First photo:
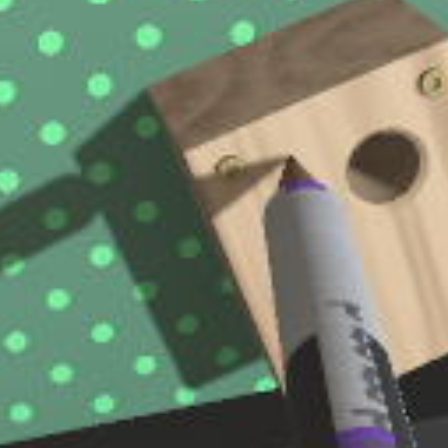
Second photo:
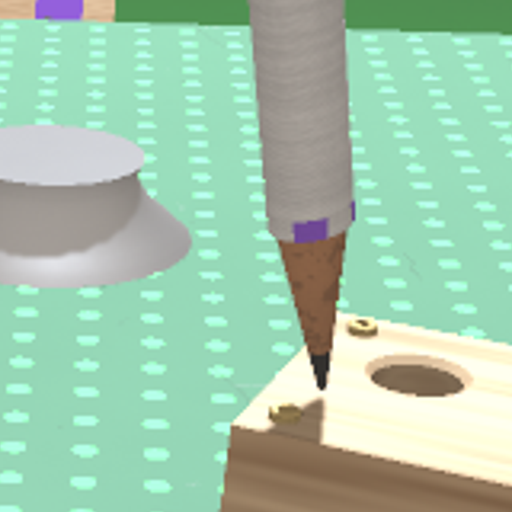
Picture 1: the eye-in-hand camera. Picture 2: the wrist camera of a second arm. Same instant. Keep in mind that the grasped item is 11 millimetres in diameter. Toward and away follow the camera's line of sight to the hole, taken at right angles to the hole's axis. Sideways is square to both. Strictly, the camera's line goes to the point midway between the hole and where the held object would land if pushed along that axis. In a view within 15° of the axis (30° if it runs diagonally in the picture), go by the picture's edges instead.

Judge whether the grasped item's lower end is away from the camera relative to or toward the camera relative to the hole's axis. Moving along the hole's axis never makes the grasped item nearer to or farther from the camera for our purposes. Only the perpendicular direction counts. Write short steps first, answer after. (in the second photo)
The second photo: leading end at [322, 388], hole at [418, 374]
The first photo: leading end at [290, 158], hole at [385, 171]
Let g be the gap along the axis, d the offset away from the second photo's camera, and s the offset to the right in the second photo
s ≈ -12.4 mm
In the second photo it looks -3.2 mm out along the axis: 0.93 g + 0.38 d + 0.01 s = -3.2
In the first photo it looks -9.5 mm across the axis (right is positive): 0.99 d - 0.13 s = -9.5
Solving: g = 1.3 mm, d = -11.2 mm
Answer: Toward

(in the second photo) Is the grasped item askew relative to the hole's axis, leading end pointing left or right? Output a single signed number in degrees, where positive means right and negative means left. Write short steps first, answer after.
Leading end at [322, 388]
50 mm back along its center line: [297, 23]
If it were straight, that would be at [383, 2]
The difference has a component of 79.4 px left
At about 8.42 px/mm, that's 79.4 / 8.42 = 9.4 mm
Its rear end leans asin(9.4 / 50) = 11° that way, so its leading end points right
Answer: +11

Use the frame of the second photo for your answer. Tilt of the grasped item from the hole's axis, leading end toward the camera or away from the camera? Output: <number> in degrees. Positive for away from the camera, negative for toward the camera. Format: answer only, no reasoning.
+8

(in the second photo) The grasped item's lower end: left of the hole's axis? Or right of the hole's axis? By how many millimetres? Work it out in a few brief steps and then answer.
Leading end at [322, 388], hole at [418, 374]
Gap along the axis ≈ 1.2 mm
Pushed straight in, it lands at [321, 396]
Its miss has a component of 92.4 px left
Scale that way ≈ 7.44 px/mm
Offset = 92.4 / 7.44 = 12.4 mm
Answer: Left, 12.4 mm
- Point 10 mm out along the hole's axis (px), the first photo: [409, 197]
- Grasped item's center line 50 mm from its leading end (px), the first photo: [323, 304]
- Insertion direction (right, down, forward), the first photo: [-0.22, -0.56, 0.80]
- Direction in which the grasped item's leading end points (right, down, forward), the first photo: [0.00, -0.51, 0.86]
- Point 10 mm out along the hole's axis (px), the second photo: [431, 305]
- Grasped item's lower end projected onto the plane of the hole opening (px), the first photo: [288, 155]

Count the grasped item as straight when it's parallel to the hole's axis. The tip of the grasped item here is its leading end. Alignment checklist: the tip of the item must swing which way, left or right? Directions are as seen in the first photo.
left

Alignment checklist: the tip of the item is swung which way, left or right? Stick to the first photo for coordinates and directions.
right
